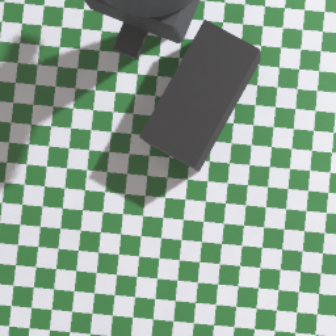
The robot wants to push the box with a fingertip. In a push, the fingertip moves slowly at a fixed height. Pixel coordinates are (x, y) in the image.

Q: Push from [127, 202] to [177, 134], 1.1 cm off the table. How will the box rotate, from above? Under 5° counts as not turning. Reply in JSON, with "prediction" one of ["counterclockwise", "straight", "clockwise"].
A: {"prediction": "straight"}
